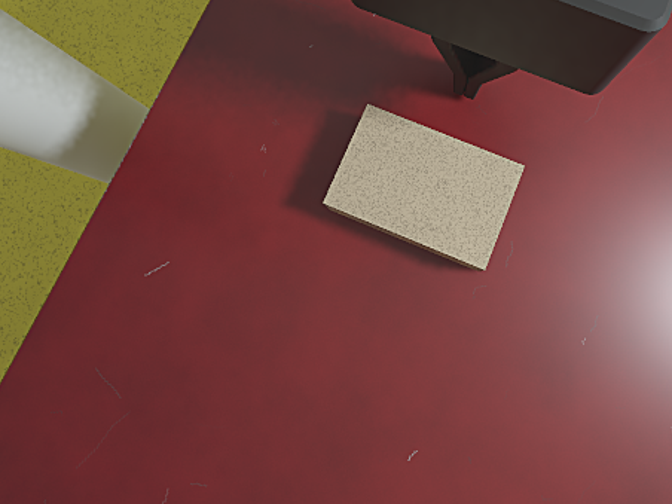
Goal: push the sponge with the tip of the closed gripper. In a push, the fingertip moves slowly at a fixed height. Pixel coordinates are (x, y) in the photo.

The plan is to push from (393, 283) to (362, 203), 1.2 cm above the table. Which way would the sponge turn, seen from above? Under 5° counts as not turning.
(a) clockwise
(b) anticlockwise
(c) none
a
